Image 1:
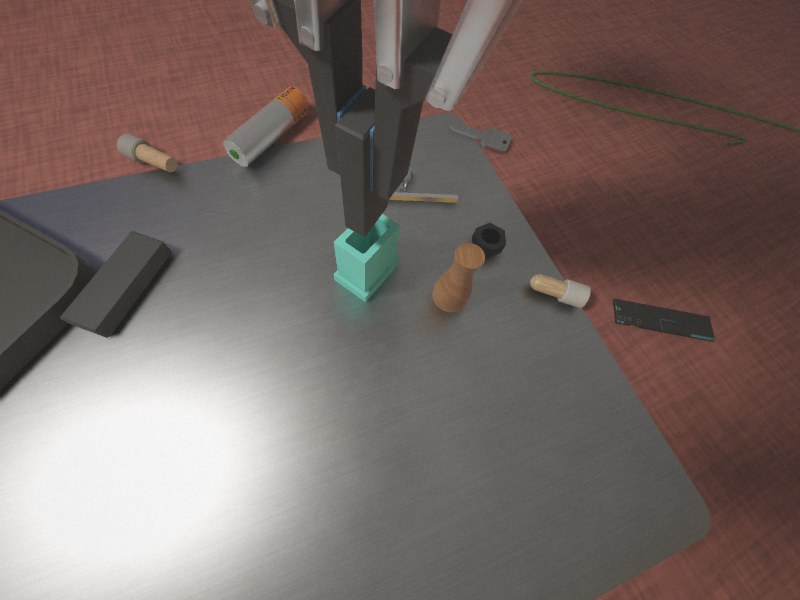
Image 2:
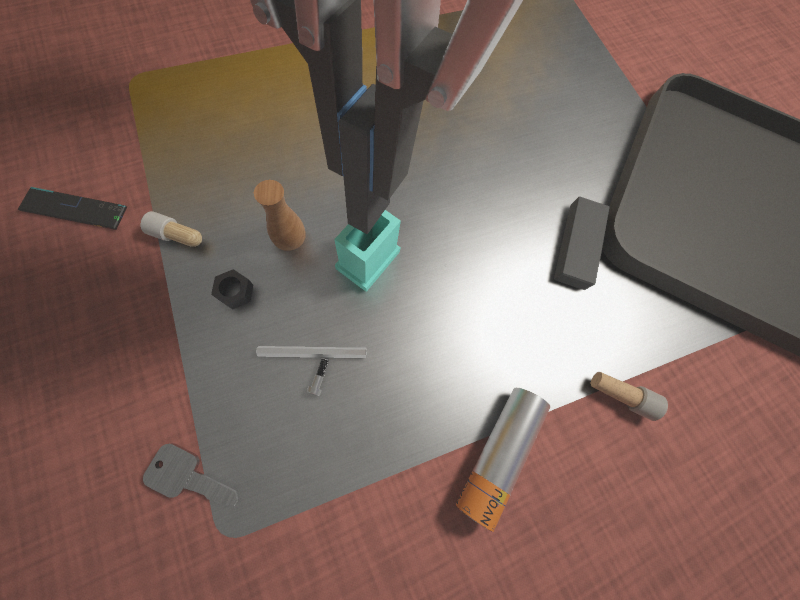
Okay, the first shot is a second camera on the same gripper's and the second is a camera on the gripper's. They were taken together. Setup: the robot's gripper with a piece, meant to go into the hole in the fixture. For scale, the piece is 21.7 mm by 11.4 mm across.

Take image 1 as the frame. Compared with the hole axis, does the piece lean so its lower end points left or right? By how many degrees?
0 deg

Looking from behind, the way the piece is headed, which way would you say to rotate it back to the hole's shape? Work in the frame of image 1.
Clockwise.

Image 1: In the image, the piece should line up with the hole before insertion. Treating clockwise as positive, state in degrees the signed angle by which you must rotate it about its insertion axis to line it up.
+6°

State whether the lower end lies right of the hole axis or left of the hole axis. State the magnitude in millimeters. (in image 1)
Left, 0.5 mm

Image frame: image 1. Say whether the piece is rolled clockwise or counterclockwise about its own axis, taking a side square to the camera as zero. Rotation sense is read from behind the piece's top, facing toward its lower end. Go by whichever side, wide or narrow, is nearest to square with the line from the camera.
Clockwise

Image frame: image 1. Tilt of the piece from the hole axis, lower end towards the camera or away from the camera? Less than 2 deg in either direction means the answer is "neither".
Away

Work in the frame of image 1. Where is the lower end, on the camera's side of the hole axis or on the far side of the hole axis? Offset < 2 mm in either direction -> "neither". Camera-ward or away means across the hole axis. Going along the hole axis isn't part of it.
neither
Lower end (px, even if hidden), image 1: (366, 217)
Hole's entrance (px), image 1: (367, 233)
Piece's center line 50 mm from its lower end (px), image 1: (366, 136)
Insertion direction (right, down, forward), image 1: [-0.07, 0.43, 0.90]
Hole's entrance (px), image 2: (368, 229)
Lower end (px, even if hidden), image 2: (369, 214)
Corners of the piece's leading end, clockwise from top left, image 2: (371, 195), (388, 204), (366, 233), (349, 224)
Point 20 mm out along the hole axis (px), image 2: (367, 209)
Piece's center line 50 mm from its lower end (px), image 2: (369, 133)
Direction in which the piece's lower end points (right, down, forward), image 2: [-0.07, 0.36, 0.93]
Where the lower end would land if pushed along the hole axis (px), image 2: (369, 228)
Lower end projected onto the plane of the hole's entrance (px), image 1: (366, 234)
